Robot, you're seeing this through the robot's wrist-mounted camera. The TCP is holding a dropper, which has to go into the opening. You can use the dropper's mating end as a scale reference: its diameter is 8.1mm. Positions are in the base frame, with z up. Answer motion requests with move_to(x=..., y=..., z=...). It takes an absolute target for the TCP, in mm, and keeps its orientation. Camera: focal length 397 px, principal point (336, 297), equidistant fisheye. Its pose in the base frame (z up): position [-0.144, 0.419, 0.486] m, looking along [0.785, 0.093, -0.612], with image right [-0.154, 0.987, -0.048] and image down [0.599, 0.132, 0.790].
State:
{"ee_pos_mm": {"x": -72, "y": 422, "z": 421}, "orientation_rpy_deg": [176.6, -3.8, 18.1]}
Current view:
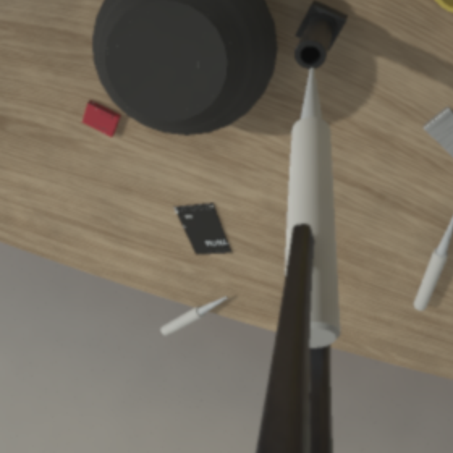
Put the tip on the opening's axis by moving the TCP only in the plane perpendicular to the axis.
move_to(x=-77, y=420, z=421)
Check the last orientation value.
[176.6, -3.8, 18.1]
